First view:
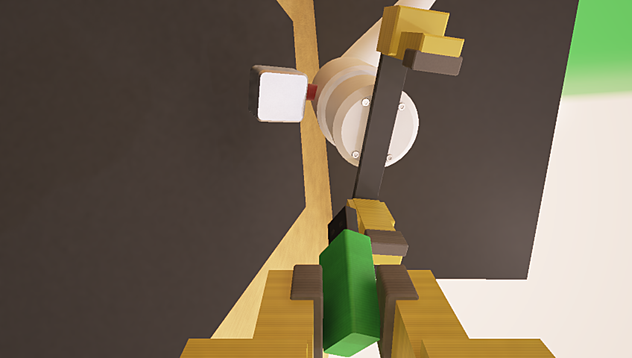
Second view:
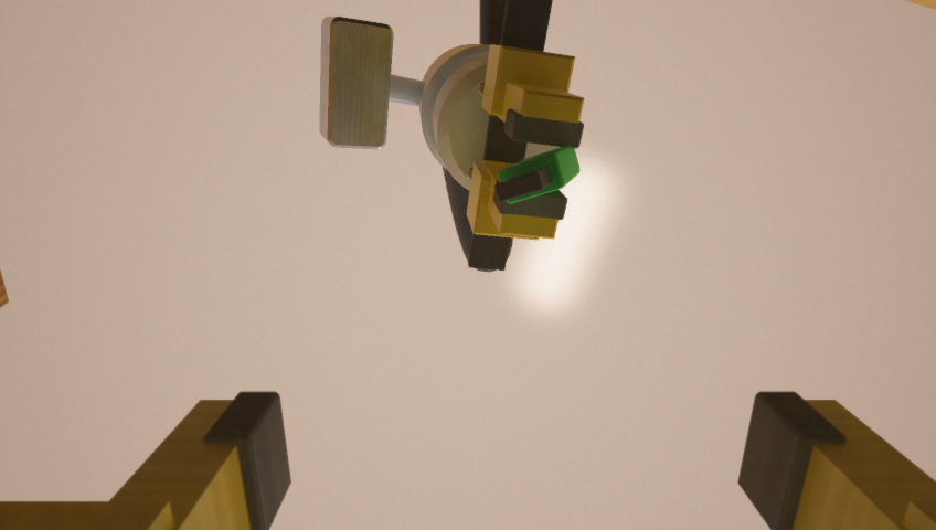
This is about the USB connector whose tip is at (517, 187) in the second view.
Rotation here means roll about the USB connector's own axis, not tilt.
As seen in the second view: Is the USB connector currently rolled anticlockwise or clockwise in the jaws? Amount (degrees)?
29° anticlockwise

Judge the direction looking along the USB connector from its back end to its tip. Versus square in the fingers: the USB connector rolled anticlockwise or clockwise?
Clockwise
